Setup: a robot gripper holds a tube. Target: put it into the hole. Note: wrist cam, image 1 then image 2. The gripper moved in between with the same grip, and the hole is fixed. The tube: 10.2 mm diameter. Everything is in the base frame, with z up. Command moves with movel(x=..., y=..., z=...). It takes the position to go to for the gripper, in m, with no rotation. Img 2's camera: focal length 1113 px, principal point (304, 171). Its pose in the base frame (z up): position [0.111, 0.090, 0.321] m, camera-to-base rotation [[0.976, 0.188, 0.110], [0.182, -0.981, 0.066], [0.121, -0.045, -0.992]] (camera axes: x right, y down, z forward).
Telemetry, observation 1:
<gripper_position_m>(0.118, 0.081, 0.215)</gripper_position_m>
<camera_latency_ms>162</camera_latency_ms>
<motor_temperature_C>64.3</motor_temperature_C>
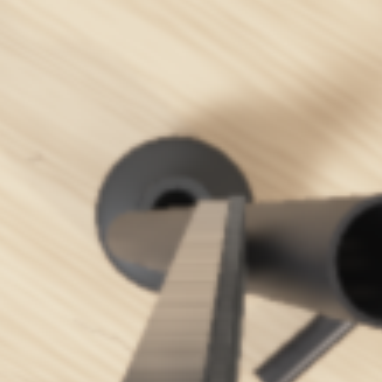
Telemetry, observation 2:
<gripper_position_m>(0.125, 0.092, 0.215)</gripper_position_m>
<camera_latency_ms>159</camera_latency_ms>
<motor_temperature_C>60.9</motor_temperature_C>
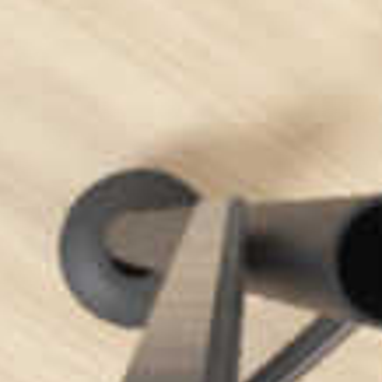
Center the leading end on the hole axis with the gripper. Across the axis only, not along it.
movel(x=0.126, y=0.088, z=0.215)

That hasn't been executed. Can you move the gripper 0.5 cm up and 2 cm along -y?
movel(x=0.125, y=0.072, z=0.220)

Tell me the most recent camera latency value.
159 ms

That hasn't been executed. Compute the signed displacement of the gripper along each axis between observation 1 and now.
(0.007, 0.011, 0.000)
